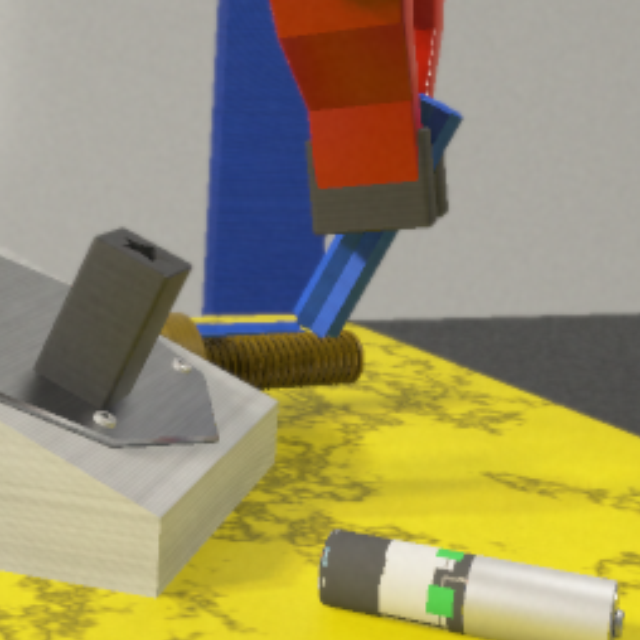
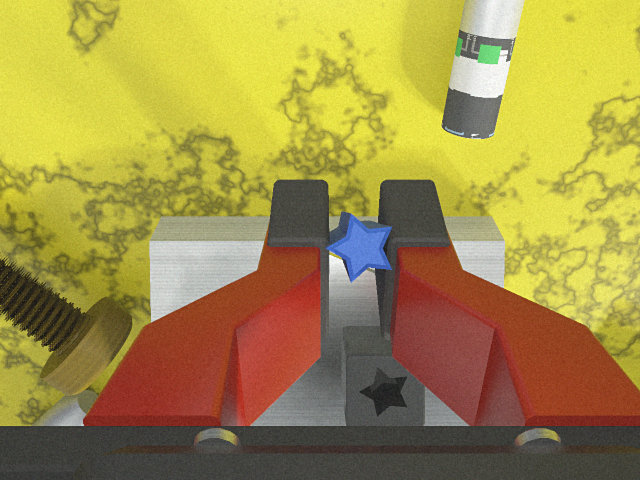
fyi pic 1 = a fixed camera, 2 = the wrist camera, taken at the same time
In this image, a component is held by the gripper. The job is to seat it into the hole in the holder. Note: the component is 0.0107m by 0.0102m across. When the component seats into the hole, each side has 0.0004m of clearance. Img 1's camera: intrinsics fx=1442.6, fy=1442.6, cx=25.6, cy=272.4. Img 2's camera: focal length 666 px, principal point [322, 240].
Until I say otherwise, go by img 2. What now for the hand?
Move the component 9 mm right and 37 mm down in the image. Then slide it straight in.
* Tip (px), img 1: [312, 328]
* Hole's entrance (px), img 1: [145, 250]
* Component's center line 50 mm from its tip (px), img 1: [433, 113]
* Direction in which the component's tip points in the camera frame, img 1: [-0.42, 0.86, 0.30]
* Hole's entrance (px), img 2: [385, 391]
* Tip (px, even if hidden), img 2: [348, 234]
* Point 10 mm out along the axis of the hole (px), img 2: [390, 405]
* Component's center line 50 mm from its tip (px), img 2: [361, 247]
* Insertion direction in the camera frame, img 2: [0.00, -0.08, 1.00]
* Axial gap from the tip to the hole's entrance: 0 mm
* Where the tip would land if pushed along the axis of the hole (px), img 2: [348, 234]
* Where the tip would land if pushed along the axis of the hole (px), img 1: [311, 329]
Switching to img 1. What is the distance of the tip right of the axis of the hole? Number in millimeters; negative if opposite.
38
